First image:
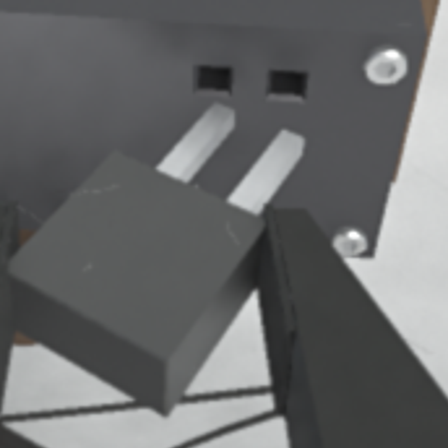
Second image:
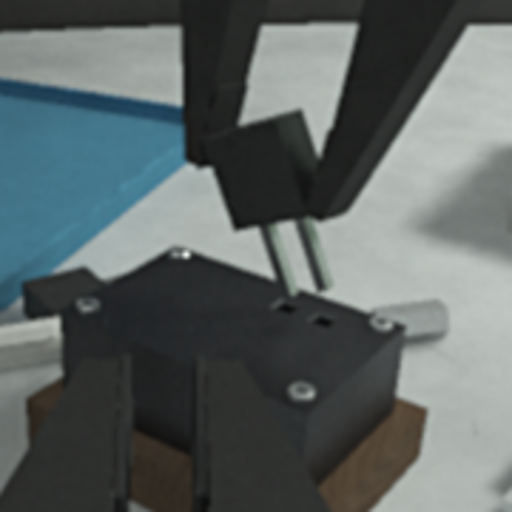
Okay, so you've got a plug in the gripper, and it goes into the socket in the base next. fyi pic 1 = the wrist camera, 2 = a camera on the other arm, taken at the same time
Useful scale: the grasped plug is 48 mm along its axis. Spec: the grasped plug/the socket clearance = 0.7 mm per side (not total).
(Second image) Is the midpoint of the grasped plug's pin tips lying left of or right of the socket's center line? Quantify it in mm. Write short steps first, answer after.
Leading end at [307, 292], socket at [304, 312]
Gap along the axis ≈ 8.1 mm
Pushed straight in, it lands at [305, 318]
Its miss has a component of 1.5 px right
Scale that way ≈ 3.63 px/mm
Offset = 1.5 / 3.63 = 0.4 mm
Answer: Right, 0.4 mm
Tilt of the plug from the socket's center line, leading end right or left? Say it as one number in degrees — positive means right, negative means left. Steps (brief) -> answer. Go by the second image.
Leading end at [307, 292]
30 mm back along its center line: [273, 187]
If it were straight, that would be at [316, 189]
The difference has a component of 43.9 px left
At about 3.82 px/mm, that's 43.9 / 3.82 = 11.5 mm
Its back end leans asin(11.5 / 30) = 23° that way, so its leading end points right
Answer: 23
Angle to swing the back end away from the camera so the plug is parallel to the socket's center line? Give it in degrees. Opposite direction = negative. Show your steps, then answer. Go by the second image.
If it were straight, the plug would be seen about 62° from end-on
It's seen about 76° from end-on
Its back end leans 76 - 62 = 14° away from the camera, so its leading end points towards the camera
Answer: -14
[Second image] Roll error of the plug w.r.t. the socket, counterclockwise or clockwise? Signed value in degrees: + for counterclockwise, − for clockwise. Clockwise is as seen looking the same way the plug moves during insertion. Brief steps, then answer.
Across its leading end, its midline runs from [285, 295] to [331, 288]
Matched to the socket, that would run from [284, 295] to [331, 288]
So it's rolled about 1° clockwise
Answer: -1
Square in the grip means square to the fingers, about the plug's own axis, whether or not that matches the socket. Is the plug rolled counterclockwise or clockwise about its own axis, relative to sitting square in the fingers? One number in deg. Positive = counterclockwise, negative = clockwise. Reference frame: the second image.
1
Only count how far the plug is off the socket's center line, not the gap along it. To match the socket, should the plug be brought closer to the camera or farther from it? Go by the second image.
Farther
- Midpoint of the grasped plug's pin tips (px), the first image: [257, 128]
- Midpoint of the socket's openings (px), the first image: [249, 83]
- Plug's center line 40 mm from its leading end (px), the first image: [116, 302]
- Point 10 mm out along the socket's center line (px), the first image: [247, 124]
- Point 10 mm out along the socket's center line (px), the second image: [307, 280]
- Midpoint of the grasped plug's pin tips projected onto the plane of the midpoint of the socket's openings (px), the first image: [259, 95]
